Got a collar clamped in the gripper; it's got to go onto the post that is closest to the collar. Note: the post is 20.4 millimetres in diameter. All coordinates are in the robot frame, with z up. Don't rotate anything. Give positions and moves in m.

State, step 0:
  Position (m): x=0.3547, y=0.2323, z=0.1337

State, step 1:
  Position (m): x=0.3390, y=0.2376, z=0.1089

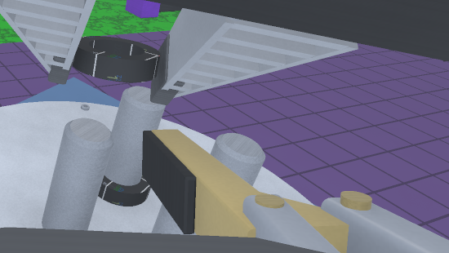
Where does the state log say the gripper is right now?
x=0.3390, y=0.2376, z=0.1089
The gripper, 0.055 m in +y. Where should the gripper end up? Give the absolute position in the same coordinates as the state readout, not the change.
x=0.3390, y=0.2926, z=0.1089
